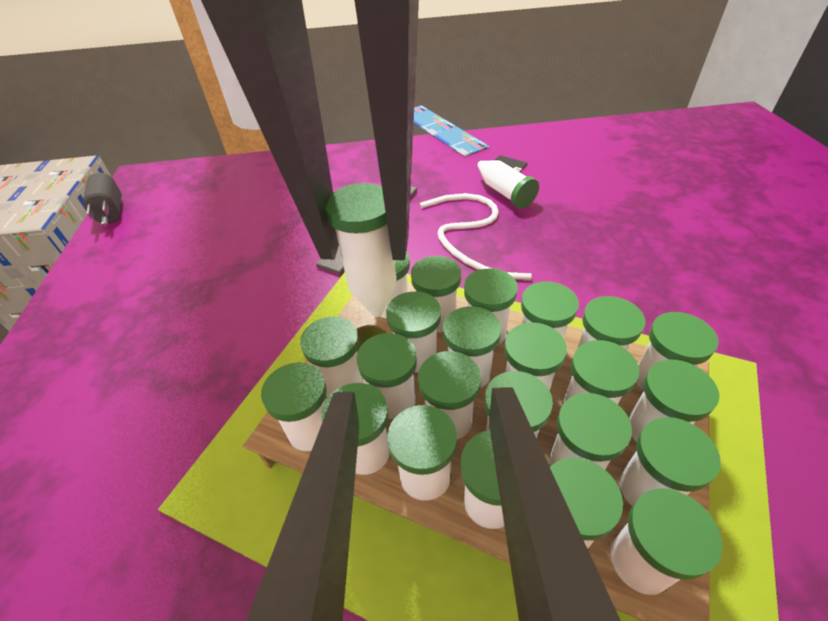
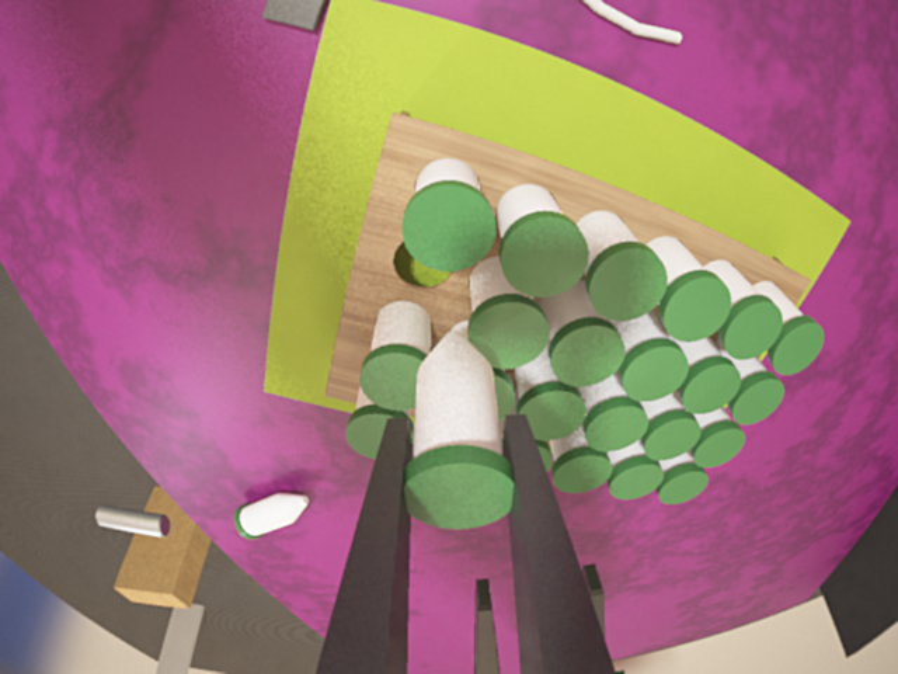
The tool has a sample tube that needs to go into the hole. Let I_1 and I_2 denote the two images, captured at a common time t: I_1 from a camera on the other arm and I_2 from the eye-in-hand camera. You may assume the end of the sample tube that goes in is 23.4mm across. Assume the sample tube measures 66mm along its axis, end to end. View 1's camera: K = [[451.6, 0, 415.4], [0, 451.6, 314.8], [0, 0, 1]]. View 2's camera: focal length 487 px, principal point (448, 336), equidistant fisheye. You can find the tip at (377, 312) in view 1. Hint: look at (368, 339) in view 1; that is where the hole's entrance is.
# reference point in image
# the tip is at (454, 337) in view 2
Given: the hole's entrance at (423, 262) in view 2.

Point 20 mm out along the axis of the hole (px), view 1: (363, 316)
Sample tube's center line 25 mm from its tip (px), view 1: (371, 276)
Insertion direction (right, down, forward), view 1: [0.05, 0.68, 0.73]
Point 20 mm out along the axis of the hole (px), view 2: (421, 288)
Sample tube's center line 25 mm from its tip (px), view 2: (455, 386)
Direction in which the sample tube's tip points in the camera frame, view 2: [-0.01, -0.59, 0.81]
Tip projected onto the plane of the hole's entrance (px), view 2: (452, 285)
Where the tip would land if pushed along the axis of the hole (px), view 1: (384, 355)

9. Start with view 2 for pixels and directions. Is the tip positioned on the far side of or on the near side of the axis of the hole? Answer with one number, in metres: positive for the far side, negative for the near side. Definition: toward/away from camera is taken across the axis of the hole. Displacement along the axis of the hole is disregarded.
0.0103

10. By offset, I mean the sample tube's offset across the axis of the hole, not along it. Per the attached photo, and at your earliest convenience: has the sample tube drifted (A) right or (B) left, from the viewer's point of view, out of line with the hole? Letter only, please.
A

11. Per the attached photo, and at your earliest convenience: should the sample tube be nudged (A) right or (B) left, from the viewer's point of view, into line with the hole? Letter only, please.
B

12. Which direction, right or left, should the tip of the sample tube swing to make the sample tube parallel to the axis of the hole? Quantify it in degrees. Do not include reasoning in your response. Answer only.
0°
